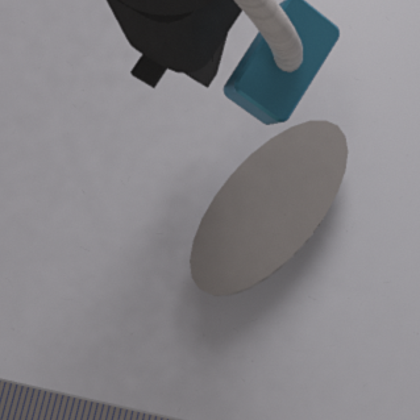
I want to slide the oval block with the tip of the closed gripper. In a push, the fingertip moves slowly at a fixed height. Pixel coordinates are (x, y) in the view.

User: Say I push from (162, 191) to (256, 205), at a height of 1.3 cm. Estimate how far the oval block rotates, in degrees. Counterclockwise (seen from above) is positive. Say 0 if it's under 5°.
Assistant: 0
